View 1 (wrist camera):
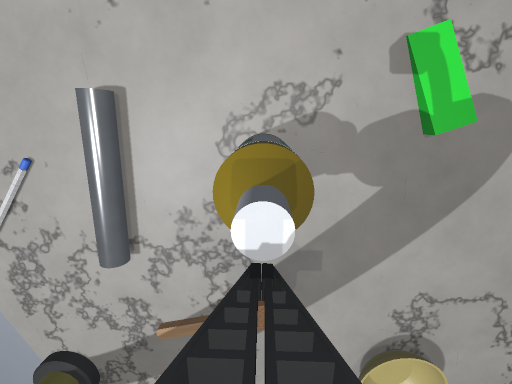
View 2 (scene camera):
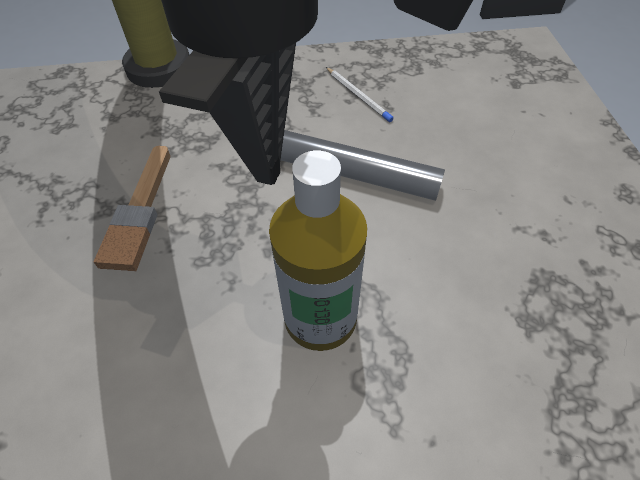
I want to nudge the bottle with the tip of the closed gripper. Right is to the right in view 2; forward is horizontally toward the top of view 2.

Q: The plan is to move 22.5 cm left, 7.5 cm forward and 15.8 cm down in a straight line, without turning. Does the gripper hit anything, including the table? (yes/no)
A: no
